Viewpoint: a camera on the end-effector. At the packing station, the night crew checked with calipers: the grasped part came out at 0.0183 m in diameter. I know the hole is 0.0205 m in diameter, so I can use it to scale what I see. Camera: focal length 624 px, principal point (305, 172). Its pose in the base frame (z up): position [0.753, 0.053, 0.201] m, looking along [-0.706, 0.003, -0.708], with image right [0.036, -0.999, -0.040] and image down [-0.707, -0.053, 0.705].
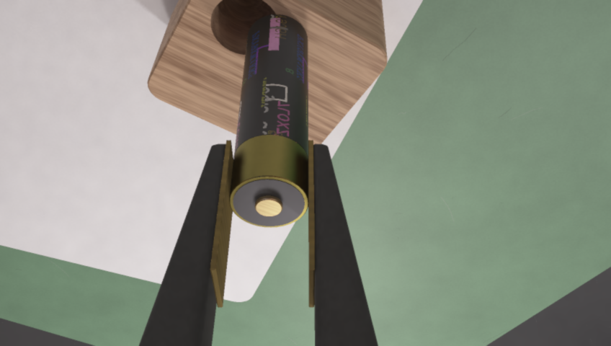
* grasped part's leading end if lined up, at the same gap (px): (244, 27)
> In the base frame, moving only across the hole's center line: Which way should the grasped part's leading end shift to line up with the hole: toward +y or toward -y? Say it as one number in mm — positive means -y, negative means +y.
-10
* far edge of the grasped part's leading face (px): (273, 64)
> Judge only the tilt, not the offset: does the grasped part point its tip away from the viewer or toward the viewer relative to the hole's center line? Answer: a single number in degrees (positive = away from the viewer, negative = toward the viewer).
-1
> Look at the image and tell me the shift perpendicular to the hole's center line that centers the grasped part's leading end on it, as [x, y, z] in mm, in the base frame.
[3.9, 9.8, 0.0]
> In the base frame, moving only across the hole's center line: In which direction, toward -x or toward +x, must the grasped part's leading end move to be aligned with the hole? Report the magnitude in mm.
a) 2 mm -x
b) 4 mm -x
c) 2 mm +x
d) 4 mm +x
d
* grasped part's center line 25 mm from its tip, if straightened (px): (271, 90)
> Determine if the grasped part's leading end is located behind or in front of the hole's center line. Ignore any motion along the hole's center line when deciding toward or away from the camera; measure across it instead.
behind
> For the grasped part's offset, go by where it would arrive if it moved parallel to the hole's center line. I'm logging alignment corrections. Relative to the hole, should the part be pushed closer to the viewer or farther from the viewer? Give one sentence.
It should be pushed closer to the viewer.
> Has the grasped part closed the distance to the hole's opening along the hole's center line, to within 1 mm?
yes
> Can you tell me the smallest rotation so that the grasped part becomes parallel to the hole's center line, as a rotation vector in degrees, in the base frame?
[-2, 2, 0]
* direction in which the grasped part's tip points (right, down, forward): [0.00, -0.73, 0.69]
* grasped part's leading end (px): (277, 40)
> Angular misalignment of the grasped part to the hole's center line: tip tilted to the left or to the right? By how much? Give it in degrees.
3 degrees left
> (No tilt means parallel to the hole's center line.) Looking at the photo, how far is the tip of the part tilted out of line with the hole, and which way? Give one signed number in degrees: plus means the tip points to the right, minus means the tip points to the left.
-3°
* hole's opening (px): (245, 25)
